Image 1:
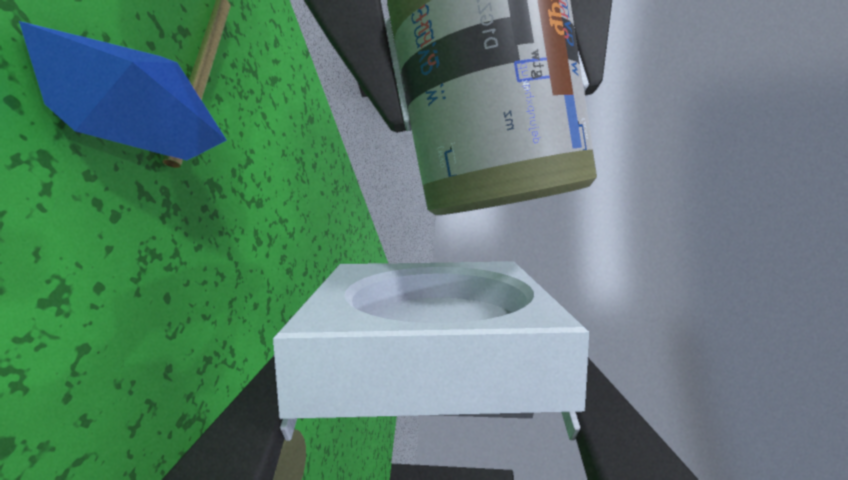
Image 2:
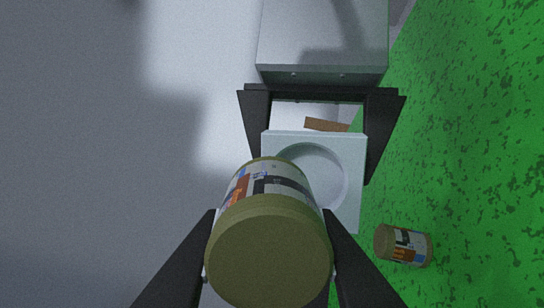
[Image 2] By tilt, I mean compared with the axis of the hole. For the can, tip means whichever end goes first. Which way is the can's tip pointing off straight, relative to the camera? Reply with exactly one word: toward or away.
toward
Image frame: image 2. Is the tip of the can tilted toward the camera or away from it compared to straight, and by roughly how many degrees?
Toward the camera, 2°
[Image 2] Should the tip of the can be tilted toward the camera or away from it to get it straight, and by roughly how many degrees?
Away from the camera, 2°
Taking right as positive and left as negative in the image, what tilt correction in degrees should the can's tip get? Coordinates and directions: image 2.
11°
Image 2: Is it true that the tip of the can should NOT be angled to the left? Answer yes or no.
yes
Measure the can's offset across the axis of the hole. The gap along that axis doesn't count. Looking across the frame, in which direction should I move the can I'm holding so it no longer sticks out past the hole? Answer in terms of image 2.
To the right.
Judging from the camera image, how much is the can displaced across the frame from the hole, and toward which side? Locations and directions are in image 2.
20 mm toward the left
